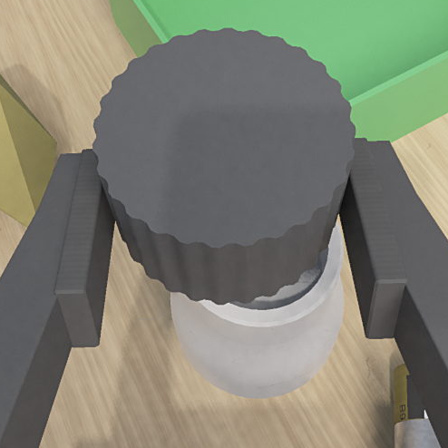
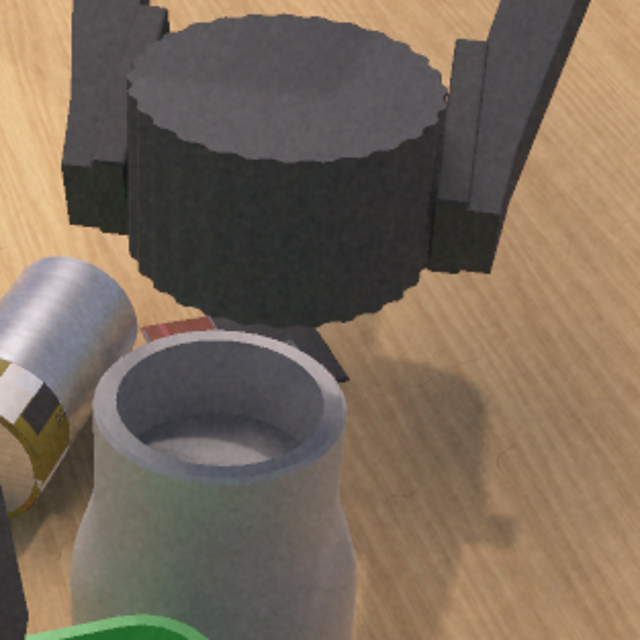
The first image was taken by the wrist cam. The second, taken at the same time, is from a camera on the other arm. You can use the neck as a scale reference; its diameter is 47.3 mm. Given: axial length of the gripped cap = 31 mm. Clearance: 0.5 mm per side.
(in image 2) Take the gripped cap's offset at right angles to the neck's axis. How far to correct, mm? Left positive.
9.1 mm

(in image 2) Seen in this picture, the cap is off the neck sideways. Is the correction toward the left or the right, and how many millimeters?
Toward the left, 9.1 mm

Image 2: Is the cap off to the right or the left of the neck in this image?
The right

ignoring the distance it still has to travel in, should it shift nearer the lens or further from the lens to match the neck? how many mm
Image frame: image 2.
nearer the lens, 1.8 mm
